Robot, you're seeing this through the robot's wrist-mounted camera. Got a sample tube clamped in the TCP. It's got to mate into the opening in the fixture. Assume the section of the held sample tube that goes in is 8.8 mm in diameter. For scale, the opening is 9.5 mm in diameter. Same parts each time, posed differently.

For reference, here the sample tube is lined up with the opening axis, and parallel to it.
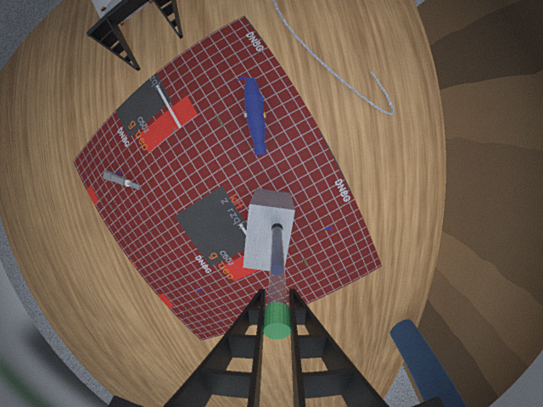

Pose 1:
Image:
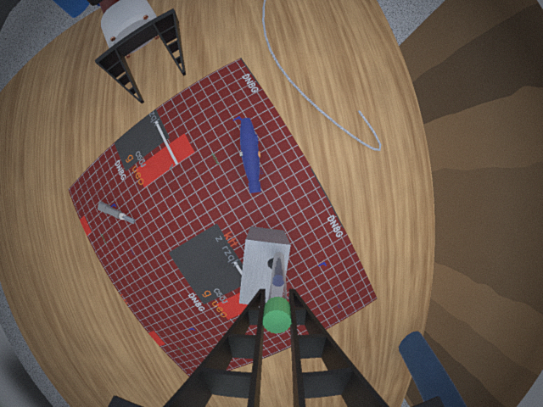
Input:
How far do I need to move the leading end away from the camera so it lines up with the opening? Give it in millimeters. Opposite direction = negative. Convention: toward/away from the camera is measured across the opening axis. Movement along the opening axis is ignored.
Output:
5.6
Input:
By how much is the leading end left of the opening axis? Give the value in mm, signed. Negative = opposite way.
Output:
-5.6
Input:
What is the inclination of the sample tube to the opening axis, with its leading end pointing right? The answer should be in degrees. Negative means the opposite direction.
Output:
3.4
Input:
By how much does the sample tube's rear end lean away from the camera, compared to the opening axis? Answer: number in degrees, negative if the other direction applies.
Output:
-4.3
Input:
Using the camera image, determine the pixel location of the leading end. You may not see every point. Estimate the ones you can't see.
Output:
[279, 256]

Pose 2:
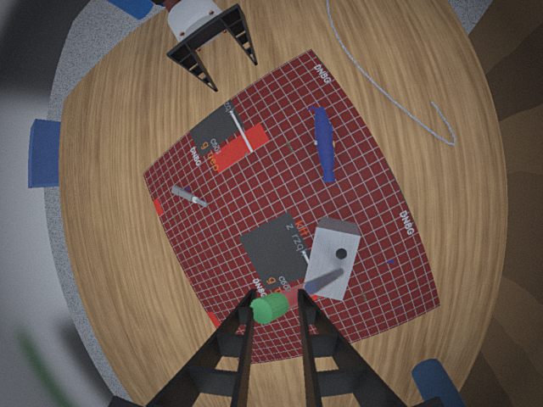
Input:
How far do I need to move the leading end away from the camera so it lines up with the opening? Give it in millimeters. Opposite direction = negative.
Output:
-12.5
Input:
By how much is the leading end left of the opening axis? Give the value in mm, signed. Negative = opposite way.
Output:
0.8
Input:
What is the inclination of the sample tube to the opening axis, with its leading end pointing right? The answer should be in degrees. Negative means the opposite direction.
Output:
16.3
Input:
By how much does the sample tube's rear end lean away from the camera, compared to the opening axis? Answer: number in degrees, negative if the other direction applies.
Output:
-12.5
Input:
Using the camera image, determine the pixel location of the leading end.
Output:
[339, 272]

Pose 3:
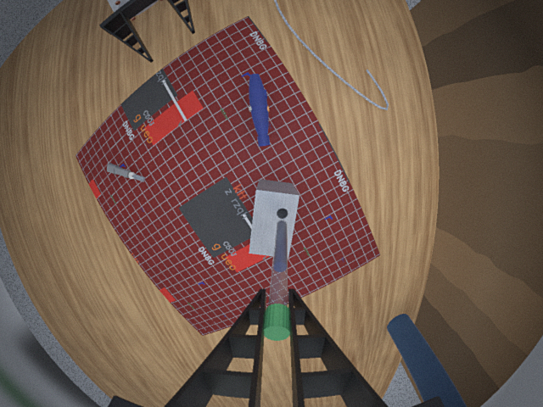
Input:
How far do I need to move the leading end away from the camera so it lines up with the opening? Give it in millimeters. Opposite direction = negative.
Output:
-2.6
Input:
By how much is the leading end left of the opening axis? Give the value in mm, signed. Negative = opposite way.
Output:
1.9
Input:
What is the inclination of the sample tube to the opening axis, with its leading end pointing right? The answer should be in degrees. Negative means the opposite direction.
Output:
4.9
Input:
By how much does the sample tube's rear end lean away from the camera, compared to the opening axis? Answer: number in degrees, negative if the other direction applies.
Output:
4.7
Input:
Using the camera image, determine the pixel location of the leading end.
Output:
[281, 223]

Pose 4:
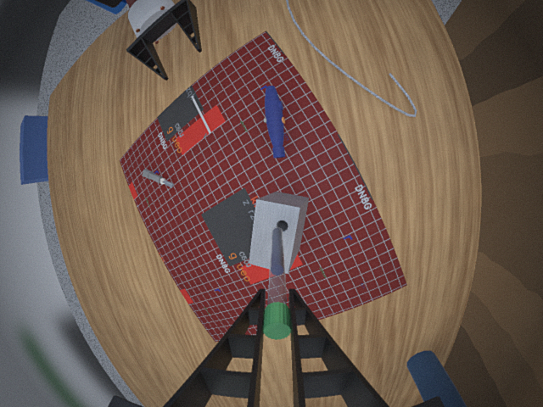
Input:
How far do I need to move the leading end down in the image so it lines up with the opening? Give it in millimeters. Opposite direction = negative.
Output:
-3.0
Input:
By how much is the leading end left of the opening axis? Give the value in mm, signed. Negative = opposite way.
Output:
2.5
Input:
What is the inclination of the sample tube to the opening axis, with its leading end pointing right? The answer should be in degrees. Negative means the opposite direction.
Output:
-15.0
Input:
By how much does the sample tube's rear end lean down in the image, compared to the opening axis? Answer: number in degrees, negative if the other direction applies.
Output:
6.3
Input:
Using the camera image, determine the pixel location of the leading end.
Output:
[277, 231]

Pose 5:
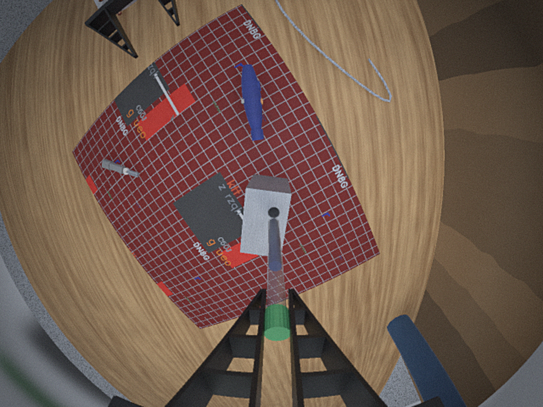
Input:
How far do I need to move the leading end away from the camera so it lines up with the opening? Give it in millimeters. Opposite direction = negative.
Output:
-3.8
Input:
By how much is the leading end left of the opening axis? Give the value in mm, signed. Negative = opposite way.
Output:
-0.1
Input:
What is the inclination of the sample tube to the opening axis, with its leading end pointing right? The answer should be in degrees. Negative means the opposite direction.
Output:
-1.8
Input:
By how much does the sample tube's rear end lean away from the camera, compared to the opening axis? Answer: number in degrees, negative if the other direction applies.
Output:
3.4
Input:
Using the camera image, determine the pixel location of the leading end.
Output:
[273, 221]

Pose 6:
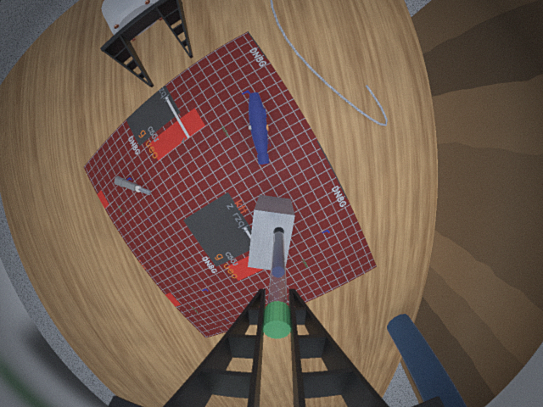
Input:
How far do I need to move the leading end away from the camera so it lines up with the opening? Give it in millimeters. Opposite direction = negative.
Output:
6.4
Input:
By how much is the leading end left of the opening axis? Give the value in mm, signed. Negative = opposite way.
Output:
0.1
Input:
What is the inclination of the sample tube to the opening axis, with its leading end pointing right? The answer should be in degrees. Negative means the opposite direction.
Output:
0.6
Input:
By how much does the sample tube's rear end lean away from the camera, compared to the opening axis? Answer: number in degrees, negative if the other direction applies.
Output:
-2.2
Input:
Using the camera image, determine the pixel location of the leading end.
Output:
[278, 236]

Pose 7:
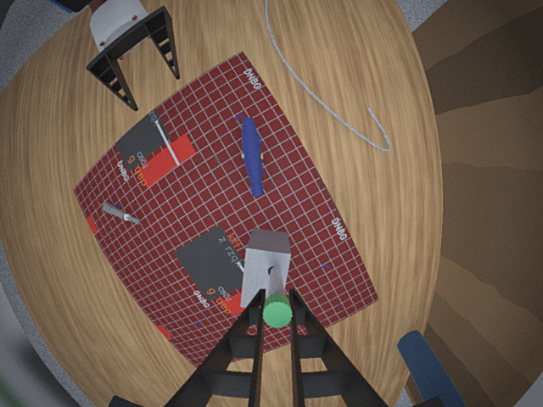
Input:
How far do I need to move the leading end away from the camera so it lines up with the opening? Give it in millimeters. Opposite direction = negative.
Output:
1.4
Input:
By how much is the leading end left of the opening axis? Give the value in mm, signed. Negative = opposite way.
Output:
-1.7
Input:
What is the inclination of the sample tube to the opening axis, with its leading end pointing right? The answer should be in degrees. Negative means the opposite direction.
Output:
-0.3
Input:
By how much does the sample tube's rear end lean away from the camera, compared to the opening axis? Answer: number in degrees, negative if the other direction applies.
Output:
-17.5
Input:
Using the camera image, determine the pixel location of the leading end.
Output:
[275, 271]
